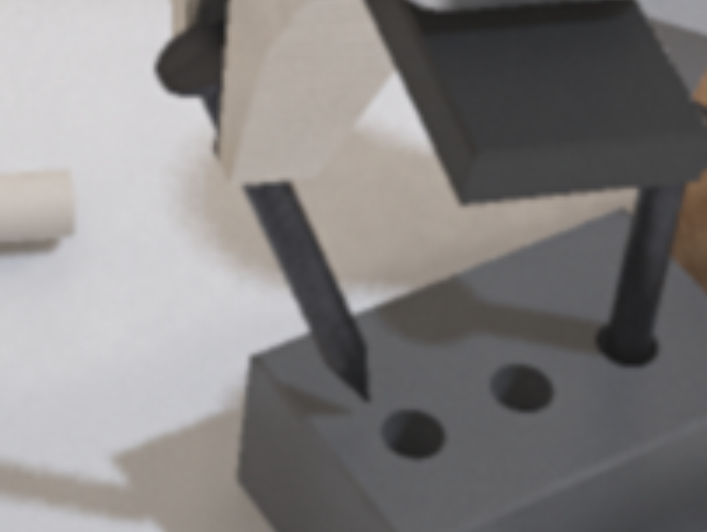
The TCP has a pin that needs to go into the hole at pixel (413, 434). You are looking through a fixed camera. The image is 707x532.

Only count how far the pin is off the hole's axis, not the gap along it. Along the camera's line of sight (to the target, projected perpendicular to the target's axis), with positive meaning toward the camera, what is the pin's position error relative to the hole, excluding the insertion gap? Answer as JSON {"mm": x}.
{"mm": -1}
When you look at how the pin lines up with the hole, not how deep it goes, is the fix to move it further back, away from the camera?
No
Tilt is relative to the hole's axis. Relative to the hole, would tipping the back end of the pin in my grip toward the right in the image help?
Yes
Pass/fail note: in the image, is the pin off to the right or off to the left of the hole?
Off to the left
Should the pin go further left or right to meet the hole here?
right
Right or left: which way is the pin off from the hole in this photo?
It's off to the left.
